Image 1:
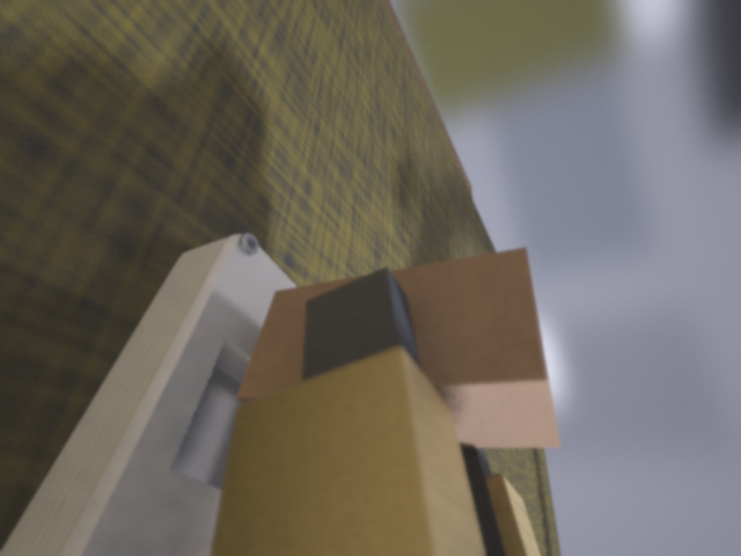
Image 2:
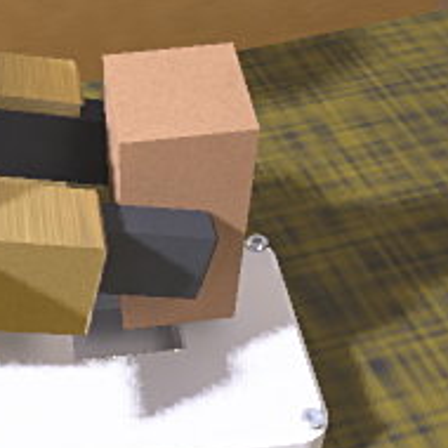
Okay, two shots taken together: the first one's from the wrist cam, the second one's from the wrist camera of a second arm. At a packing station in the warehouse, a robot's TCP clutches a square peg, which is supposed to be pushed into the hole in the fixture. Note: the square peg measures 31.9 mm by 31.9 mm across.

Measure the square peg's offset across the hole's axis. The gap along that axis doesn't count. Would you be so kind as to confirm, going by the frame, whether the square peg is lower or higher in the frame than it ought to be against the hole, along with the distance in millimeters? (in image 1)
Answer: Higher, 13.4 mm
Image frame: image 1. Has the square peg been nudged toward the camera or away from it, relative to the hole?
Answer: Away from it
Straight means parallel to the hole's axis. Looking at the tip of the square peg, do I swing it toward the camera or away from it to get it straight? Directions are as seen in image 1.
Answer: Away
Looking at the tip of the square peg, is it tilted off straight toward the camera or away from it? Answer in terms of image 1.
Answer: Toward
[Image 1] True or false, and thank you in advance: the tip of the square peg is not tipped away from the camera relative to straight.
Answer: True
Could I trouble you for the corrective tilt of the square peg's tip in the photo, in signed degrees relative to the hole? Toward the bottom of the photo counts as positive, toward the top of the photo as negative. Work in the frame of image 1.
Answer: +2°
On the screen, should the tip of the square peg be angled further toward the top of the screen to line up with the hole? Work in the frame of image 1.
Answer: No
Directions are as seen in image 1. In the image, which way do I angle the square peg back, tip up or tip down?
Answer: Tip down
